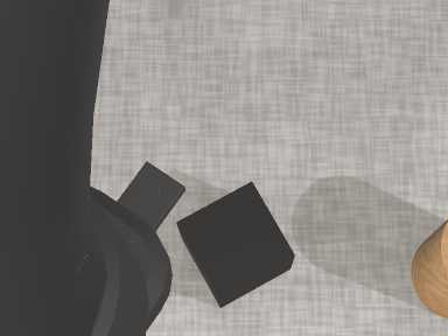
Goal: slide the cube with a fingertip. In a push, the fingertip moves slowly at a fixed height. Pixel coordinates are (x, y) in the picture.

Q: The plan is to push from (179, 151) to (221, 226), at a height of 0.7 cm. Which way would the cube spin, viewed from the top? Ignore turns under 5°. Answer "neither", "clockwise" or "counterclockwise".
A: neither
